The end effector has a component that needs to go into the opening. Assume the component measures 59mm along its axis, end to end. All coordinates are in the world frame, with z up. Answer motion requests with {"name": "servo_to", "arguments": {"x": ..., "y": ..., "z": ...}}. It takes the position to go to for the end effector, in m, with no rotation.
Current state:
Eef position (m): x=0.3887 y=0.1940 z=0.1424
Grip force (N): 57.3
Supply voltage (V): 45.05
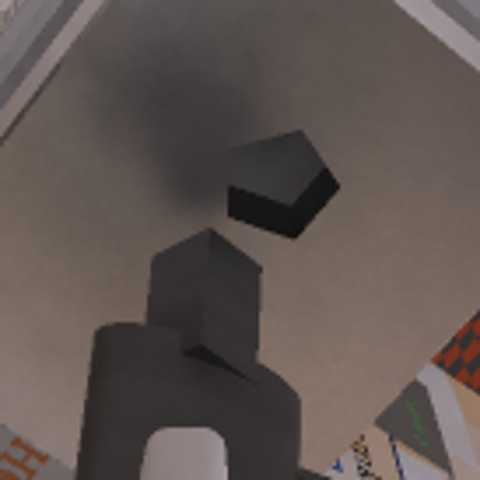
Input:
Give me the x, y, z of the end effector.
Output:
x=0.3887 y=0.1940 z=0.1424

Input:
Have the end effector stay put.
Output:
{"name": "servo_to", "arguments": {"x": 0.3887, "y": 0.1940, "z": 0.1424}}
